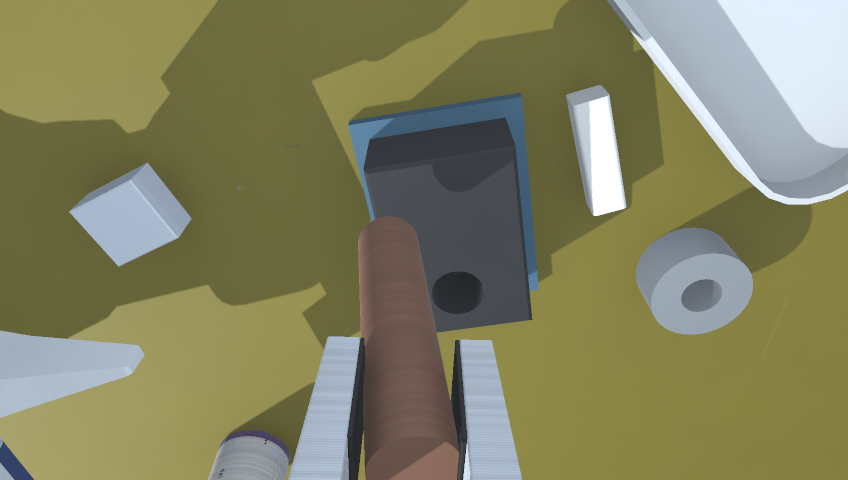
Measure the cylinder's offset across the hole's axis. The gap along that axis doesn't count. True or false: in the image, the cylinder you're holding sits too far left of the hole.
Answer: True
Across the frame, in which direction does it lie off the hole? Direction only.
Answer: left
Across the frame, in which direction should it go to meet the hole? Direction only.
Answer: right
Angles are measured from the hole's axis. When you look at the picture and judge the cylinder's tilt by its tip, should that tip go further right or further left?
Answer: The tip should go further right.
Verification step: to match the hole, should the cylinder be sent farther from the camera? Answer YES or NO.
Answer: YES
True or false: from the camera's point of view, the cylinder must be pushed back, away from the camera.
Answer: True
